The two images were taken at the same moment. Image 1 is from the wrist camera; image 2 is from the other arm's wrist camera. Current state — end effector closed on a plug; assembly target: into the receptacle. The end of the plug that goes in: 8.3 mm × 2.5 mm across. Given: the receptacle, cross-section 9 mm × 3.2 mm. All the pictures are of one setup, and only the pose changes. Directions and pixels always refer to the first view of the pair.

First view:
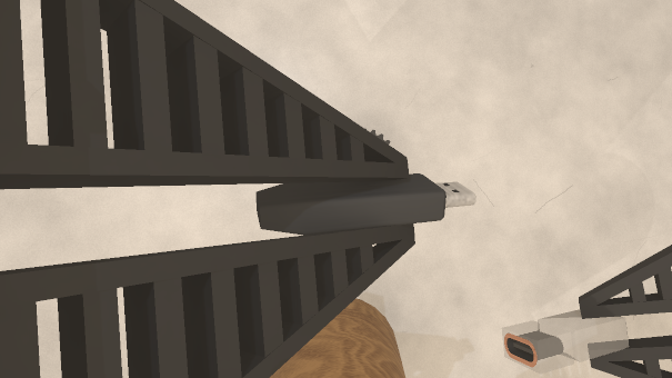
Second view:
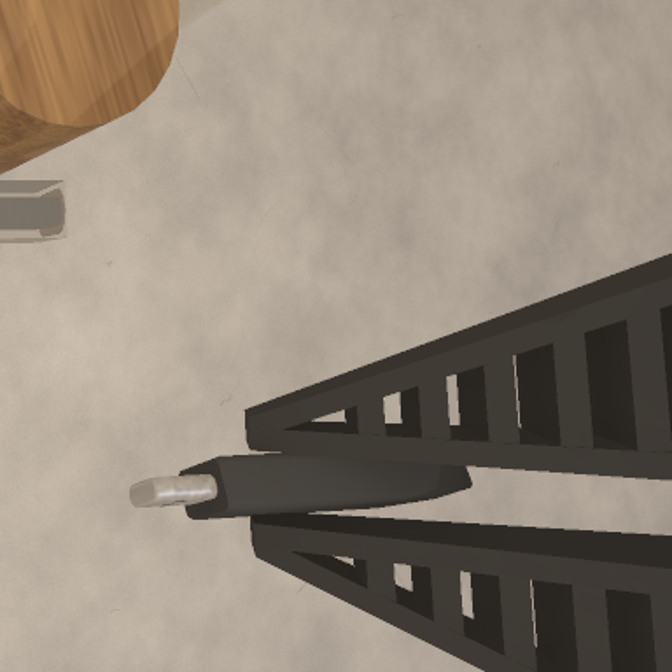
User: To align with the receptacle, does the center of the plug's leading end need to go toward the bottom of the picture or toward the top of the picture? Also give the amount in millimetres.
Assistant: Down, 30.7 mm

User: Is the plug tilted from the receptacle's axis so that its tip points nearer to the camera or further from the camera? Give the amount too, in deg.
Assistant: Further, 1°

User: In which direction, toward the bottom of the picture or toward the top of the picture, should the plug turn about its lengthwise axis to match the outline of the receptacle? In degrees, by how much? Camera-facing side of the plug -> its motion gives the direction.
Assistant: Up, 24°

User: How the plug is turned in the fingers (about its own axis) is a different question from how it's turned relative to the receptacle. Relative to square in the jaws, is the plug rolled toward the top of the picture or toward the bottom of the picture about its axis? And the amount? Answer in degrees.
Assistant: Down, 24°

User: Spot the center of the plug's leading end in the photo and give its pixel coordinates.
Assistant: (465, 193)

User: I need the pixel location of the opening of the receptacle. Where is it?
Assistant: (519, 349)

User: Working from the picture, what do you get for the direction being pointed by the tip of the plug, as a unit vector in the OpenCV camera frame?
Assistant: [0.90, -0.07, 0.43]

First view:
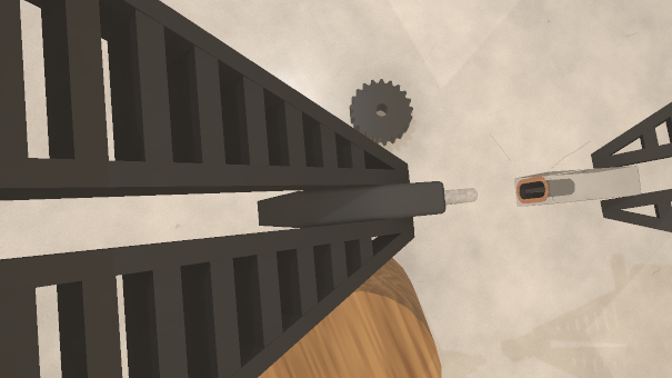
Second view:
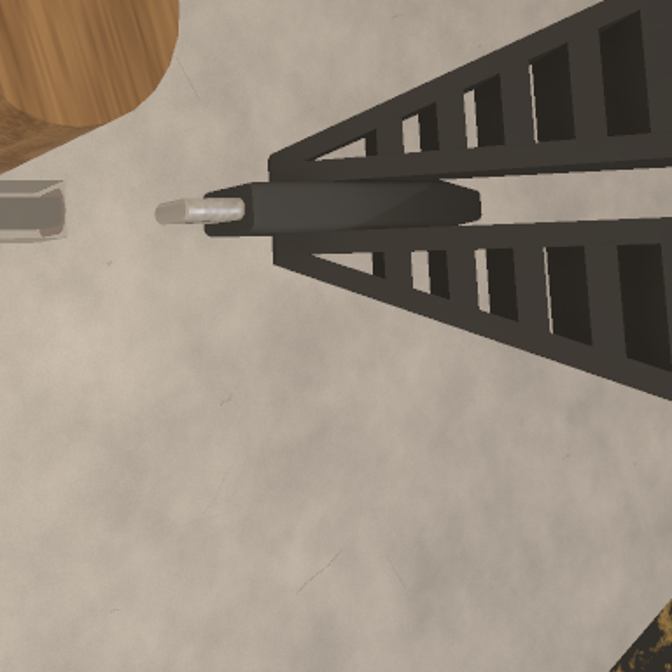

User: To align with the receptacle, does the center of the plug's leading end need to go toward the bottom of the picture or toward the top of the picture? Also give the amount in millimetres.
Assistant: 0.0 mm

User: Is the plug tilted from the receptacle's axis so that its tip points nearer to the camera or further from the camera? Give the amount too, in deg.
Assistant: 0°

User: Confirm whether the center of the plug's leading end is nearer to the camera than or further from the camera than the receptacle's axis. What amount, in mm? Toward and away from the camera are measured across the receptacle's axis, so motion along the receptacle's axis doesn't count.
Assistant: 0.0 mm

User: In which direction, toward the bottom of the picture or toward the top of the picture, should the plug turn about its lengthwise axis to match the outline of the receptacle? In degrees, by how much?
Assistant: 0°

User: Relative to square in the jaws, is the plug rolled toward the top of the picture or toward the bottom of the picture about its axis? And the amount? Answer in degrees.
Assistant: 0°

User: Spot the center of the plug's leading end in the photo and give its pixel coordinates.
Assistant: (467, 195)

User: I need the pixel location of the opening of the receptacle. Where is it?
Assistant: (531, 190)

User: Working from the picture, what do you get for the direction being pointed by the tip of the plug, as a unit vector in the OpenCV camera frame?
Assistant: [0.92, -0.07, 0.38]

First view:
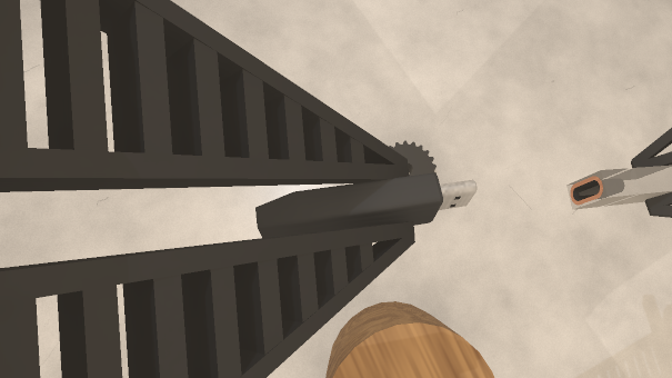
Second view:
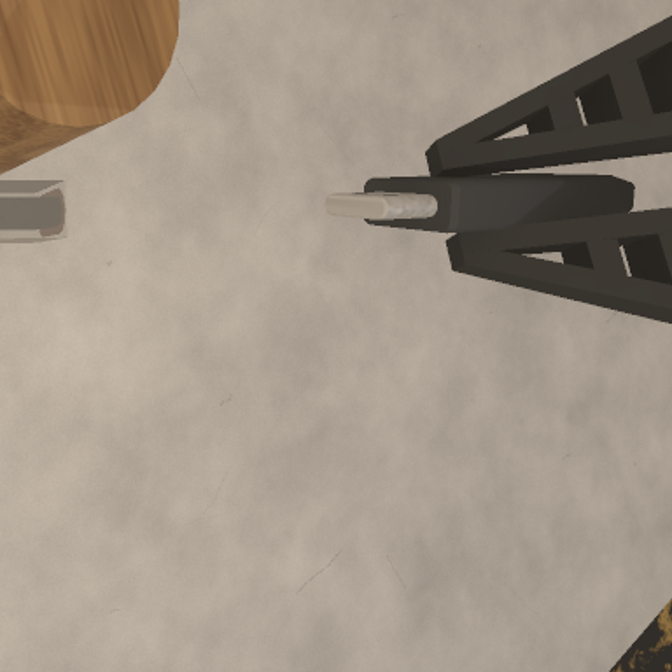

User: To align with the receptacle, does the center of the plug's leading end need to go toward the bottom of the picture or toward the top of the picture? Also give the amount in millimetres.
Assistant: Down, 1.6 mm

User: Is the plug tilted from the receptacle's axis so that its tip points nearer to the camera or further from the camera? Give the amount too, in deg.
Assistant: Nearer, 7°

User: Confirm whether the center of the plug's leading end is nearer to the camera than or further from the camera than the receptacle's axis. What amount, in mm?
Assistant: Nearer, 6.4 mm

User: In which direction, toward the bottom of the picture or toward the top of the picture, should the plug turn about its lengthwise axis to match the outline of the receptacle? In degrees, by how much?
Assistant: Down, 10°

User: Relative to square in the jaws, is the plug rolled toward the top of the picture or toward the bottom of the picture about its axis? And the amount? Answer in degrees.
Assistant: Up, 20°

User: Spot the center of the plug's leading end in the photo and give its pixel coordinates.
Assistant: (470, 193)

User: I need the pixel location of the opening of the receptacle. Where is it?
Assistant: (585, 190)

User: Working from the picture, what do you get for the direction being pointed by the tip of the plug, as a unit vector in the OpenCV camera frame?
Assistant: [0.95, -0.14, 0.27]

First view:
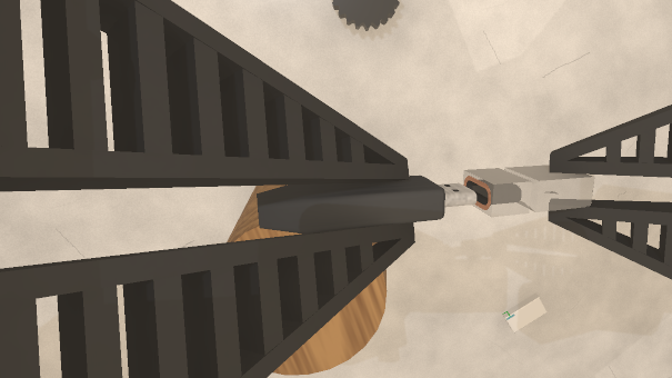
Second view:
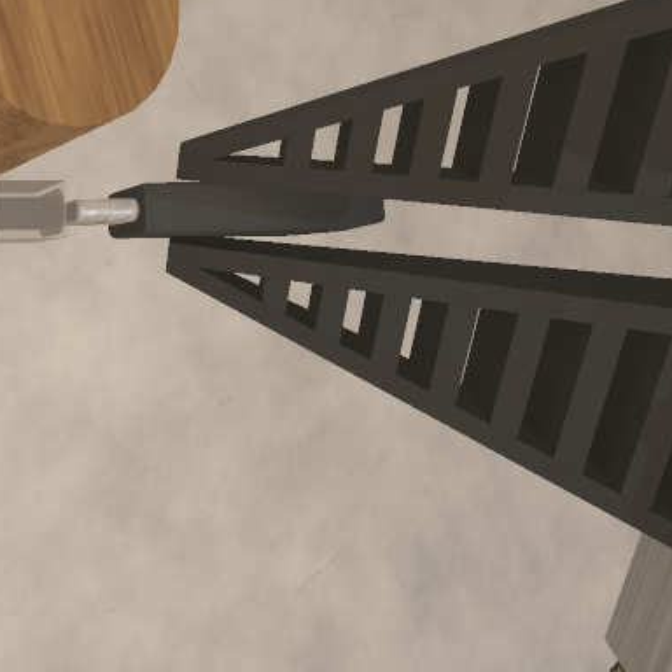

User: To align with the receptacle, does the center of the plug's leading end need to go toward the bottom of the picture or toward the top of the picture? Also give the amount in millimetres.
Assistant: 0.0 mm

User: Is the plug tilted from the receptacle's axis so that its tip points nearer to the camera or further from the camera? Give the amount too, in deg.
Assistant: 0°

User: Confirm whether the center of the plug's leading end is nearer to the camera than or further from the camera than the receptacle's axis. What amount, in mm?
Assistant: Further, 0.1 mm

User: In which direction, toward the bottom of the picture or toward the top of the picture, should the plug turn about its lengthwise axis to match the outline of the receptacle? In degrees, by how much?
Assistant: 0°

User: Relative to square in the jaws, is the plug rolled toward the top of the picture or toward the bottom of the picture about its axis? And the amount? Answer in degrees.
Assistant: Down, 19°

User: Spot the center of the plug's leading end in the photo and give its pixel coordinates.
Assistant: (467, 193)

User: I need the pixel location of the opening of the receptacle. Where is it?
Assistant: (476, 192)

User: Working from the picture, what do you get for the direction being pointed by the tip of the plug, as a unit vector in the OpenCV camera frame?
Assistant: [0.92, -0.07, 0.38]

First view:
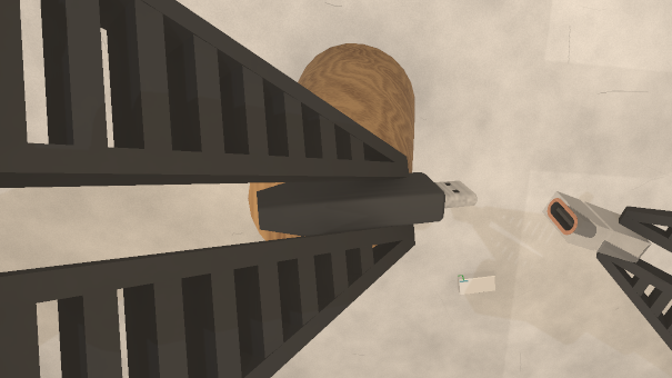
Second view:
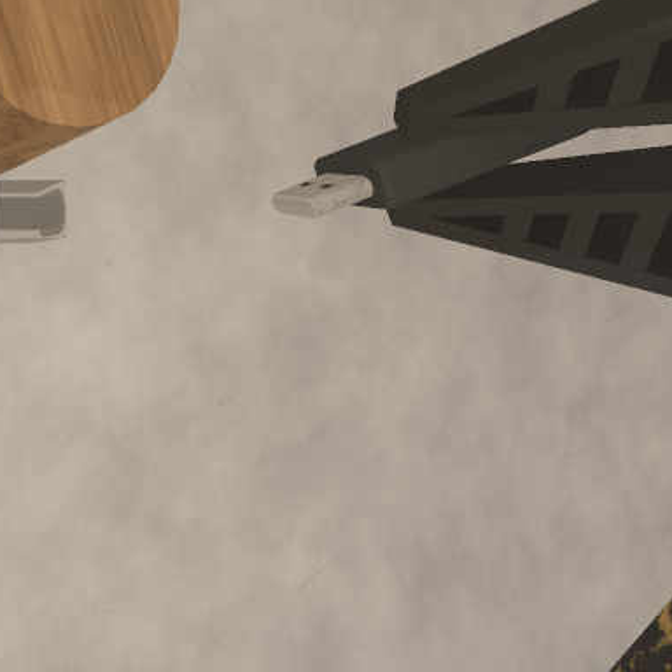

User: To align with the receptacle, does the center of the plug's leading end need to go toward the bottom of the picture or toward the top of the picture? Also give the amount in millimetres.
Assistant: Up, 1.6 mm

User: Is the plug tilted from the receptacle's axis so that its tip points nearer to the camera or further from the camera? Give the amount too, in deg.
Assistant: Nearer, 2°

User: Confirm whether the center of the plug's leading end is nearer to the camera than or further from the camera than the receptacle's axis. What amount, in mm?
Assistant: Nearer, 3.3 mm

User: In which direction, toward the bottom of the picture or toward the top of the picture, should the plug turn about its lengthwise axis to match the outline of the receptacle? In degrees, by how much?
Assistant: Down, 11°

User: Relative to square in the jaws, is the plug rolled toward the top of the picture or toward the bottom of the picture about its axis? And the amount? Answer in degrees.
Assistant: Down, 26°

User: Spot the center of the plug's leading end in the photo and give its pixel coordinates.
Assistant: (467, 192)

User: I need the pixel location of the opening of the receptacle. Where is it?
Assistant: (561, 215)

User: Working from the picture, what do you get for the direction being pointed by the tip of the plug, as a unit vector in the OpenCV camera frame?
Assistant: [0.92, -0.07, 0.38]
